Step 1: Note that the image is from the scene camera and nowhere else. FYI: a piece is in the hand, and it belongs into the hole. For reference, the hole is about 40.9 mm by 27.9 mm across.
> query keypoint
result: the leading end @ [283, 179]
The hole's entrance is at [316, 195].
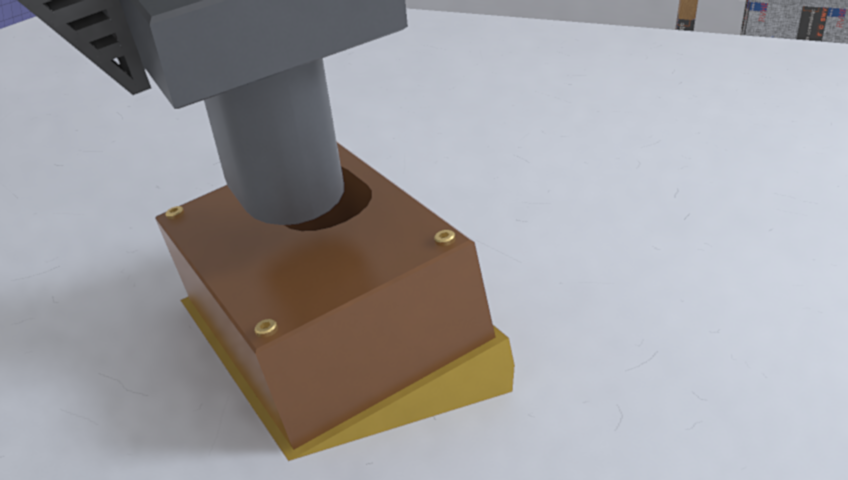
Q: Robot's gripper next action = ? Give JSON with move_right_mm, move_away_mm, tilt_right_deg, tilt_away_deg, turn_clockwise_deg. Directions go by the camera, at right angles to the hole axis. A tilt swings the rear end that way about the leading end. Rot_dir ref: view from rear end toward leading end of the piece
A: {"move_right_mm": 7.5, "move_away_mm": 12.9, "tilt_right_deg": -5, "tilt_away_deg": 9, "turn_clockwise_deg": -1}
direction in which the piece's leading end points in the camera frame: [0.08, 0.75, 0.65]
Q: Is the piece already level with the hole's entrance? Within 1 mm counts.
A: no
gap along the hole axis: 14.7 mm
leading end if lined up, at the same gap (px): [302, 152]
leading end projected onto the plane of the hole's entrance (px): [298, 224]
